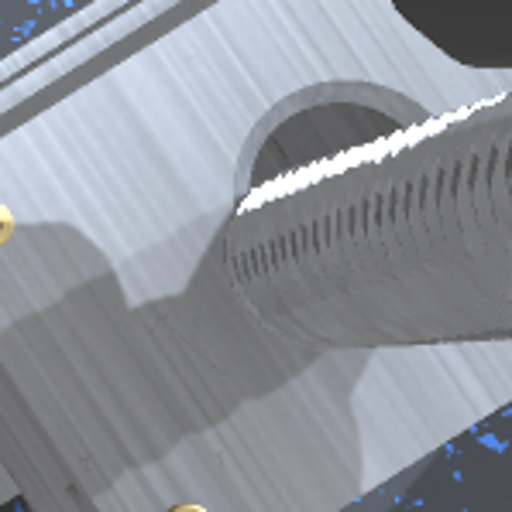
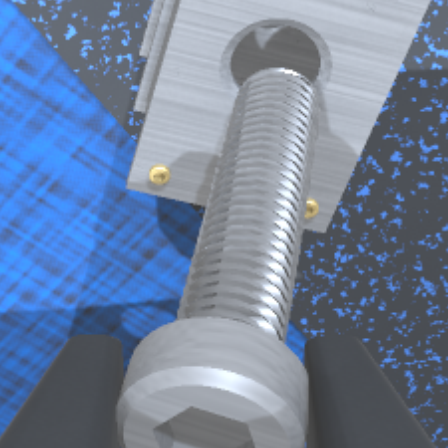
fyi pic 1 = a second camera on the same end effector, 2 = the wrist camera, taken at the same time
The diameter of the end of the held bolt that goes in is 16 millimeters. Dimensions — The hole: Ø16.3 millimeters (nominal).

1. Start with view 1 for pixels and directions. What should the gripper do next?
Tilt the held bolt's back end 6 degrees toward the bottom of the picture and 6 degrees further from the camera, pivoting on its tip. Move the held bolt 0.56 cm toward the top of the picture and 0.33 cm further from the camera. Then slide it straight in.
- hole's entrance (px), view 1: (351, 196)
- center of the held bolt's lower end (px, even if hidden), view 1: (317, 257)
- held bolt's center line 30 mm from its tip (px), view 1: (461, 229)
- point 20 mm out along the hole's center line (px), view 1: (473, 202)
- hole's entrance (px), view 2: (275, 69)
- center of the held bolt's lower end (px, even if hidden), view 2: (278, 103)
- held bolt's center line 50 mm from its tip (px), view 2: (242, 275)
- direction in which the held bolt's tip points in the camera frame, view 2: [0.20, -0.63, 0.75]
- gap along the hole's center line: 0.14 cm
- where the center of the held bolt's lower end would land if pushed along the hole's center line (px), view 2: (278, 99)
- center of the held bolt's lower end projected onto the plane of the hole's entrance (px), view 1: (310, 257)

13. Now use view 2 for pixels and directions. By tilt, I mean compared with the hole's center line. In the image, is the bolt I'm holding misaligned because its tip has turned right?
Yes

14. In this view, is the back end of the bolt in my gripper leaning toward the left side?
Yes
